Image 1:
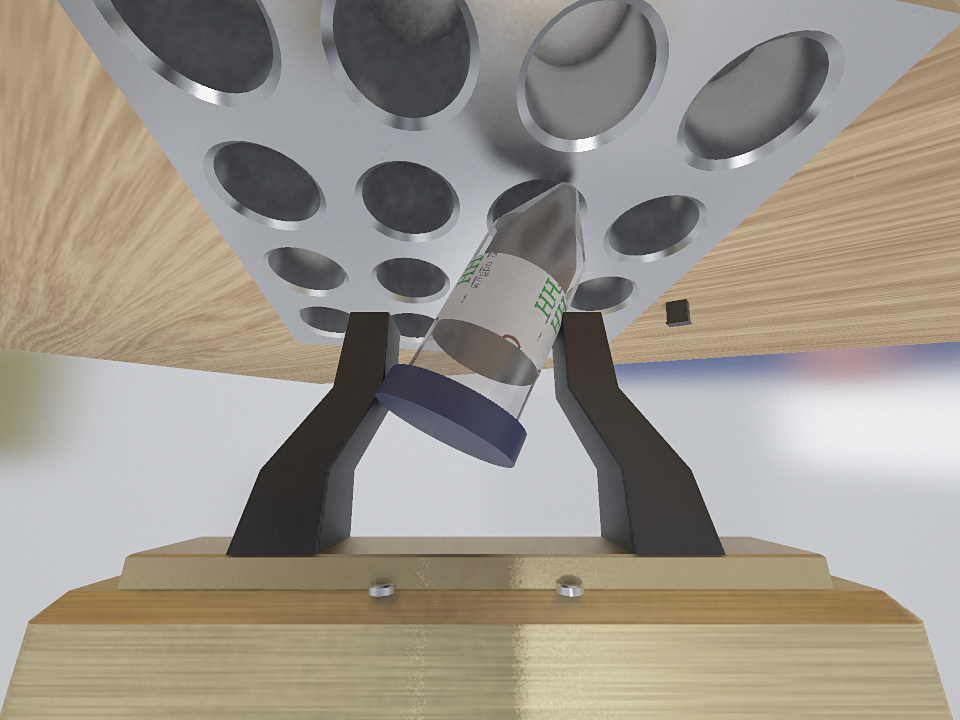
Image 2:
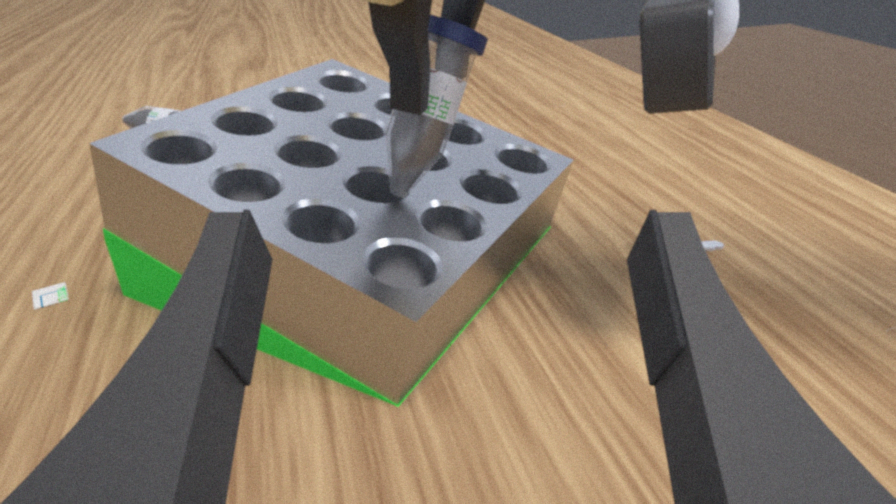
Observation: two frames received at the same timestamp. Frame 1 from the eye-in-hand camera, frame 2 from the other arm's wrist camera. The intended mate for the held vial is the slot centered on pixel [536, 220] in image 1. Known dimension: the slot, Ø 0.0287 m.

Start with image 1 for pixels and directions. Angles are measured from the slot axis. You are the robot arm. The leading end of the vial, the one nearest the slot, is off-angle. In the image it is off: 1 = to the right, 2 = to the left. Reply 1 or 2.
1
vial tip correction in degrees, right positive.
-25
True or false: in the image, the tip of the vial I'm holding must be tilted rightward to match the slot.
False
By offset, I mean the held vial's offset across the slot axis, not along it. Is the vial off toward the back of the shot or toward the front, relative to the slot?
Toward the front
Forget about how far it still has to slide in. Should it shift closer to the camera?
No
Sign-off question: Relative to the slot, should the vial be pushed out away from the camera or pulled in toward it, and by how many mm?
Out away from the camera, 11.5 mm
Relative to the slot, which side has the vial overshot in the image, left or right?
Right
